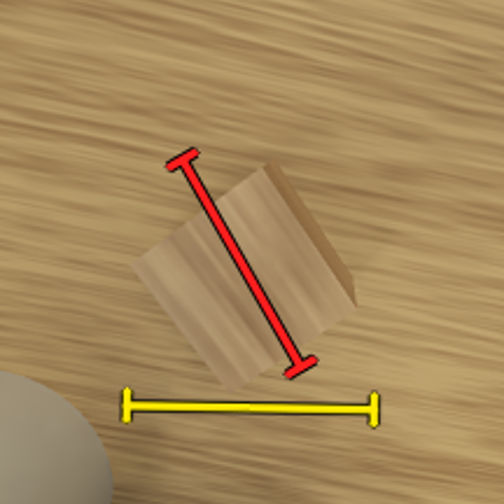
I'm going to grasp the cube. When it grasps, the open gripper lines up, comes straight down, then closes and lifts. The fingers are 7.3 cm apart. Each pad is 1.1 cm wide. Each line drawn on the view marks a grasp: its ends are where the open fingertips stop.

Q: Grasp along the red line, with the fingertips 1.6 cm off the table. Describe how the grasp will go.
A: It's held firmly, and lifts cleanly.
